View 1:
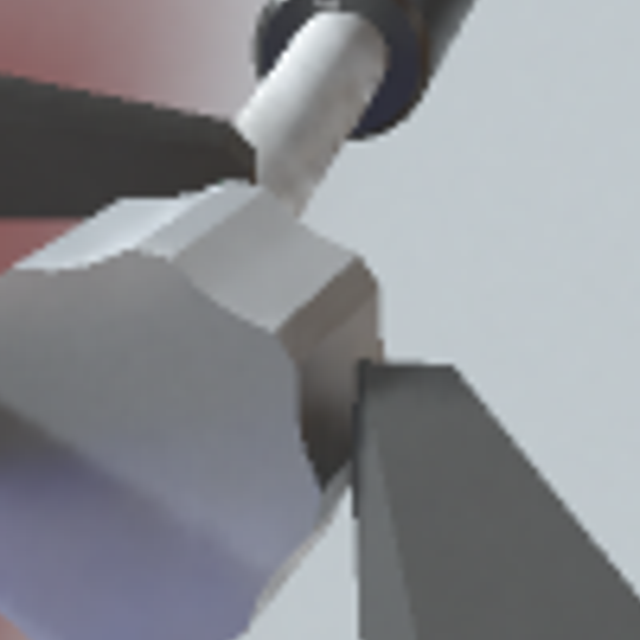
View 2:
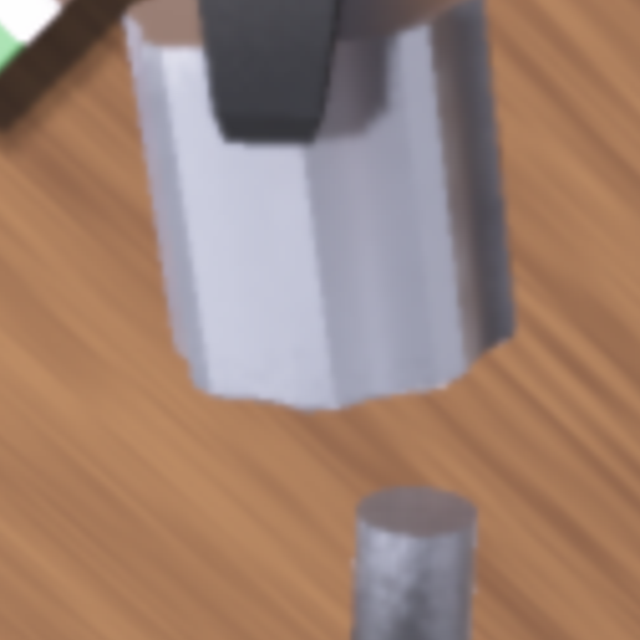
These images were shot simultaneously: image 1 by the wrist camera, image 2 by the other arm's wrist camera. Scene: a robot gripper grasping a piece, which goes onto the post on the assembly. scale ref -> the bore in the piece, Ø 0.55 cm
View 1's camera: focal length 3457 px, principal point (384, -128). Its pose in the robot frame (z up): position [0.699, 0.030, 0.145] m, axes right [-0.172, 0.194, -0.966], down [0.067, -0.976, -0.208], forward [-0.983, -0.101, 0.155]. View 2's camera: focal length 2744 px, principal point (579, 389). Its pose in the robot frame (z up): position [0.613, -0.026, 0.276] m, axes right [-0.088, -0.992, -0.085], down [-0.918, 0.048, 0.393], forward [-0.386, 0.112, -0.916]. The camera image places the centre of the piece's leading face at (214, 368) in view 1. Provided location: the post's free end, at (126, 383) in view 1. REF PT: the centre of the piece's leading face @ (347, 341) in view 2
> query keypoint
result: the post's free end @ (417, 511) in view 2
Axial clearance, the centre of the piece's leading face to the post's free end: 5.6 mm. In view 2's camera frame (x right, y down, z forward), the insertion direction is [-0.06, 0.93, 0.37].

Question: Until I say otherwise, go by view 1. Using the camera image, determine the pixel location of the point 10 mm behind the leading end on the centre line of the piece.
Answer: (148, 427)
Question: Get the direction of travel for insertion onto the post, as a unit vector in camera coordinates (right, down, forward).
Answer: [0.17, -0.22, 0.96]
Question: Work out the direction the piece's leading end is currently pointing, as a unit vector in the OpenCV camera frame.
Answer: [0.19, -0.07, 0.98]
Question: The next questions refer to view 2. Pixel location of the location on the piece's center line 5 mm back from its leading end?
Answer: (333, 232)
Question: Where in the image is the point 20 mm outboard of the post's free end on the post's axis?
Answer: (438, 47)
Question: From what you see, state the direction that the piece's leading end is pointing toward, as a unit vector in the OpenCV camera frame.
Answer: [0.08, 0.91, 0.40]
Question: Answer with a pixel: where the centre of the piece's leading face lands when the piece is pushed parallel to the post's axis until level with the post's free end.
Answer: (343, 462)
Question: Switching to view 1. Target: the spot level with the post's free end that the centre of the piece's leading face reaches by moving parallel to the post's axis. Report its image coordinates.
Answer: (244, 318)
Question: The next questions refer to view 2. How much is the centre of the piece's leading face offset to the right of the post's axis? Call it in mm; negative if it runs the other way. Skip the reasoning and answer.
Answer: -3.3
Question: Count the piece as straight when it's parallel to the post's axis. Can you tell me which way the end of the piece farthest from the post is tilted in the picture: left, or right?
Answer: Left
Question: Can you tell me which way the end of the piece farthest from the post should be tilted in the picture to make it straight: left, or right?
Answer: Right
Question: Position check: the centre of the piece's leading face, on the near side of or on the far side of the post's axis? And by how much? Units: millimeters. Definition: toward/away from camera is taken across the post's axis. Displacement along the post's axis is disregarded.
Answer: 4.8 mm to the far side
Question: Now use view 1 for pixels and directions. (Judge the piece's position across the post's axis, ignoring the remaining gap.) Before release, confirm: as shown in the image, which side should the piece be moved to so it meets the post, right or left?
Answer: Left
